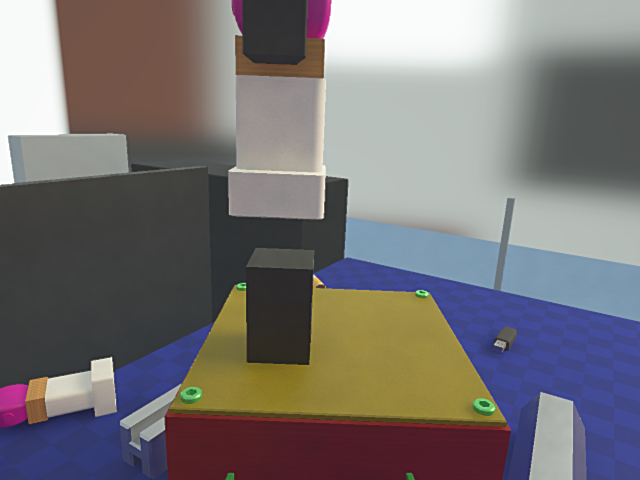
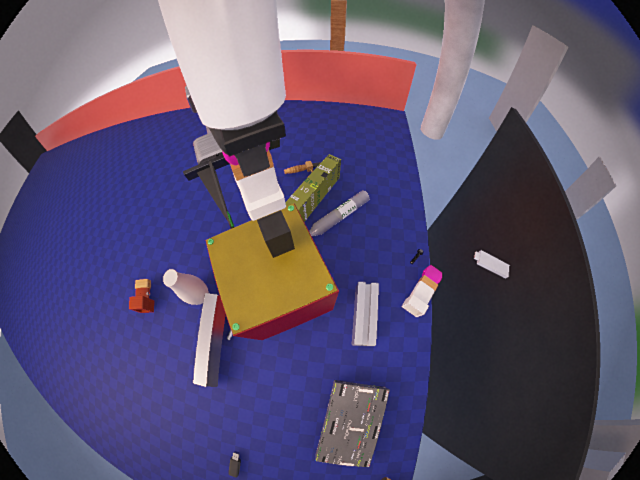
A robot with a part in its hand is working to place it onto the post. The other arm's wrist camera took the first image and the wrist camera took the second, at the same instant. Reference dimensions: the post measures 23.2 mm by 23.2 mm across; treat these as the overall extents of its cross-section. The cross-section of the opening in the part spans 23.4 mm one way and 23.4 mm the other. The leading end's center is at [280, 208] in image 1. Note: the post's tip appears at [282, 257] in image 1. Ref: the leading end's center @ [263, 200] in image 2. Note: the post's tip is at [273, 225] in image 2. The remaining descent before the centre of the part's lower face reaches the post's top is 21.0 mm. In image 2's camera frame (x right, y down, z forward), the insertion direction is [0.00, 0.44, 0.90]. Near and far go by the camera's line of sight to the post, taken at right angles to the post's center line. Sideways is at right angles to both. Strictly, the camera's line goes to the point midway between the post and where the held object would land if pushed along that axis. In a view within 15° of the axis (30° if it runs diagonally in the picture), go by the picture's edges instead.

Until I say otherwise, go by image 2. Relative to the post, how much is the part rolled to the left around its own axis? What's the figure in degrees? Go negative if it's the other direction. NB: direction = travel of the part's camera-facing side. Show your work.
Across its leading end, its midline runs from [247, 207] to [280, 194]
Matched to the post, that would run from [247, 207] to [280, 194]
So it's rolled about 0°
=> 0
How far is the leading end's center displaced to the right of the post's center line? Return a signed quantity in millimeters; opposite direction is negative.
-0.4
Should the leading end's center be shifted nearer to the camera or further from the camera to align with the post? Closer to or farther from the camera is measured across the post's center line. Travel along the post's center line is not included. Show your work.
Image 2: leading end at [263, 200], post at [273, 225]
Image 1: leading end at [280, 208], post at [282, 257]
Let g be the gap along the axis, d the offset away from image 2's camera, and s the offset to the right in image 2
s ≈ -0.4 mm
In image 2 it looks 21.2 mm out along the axis: 0.52 g + 0.85 d = 21.2
In image 1 it looks 16.4 mm out along the axis: 0.95 g - 0.3 d + 0.04 s = 16.4
Solving: g = 21.1 mm, d = 12.0 mm
=> nearer
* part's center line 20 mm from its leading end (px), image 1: [281, 147]
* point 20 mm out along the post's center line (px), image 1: [283, 204]
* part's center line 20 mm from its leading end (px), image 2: [258, 185]
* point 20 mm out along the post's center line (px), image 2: [268, 212]
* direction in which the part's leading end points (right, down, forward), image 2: [0.00, 0.44, 0.90]
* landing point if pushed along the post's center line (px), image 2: [268, 214]
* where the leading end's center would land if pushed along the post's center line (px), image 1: [279, 268]
